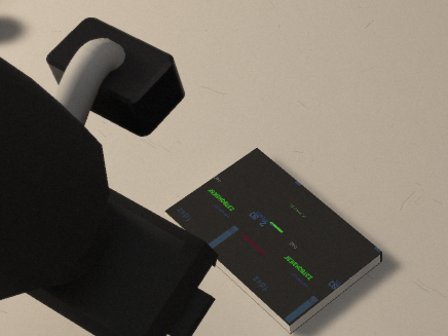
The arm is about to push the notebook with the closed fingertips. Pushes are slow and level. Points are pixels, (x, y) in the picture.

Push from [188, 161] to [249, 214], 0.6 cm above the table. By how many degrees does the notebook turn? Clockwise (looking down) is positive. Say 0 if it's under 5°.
0
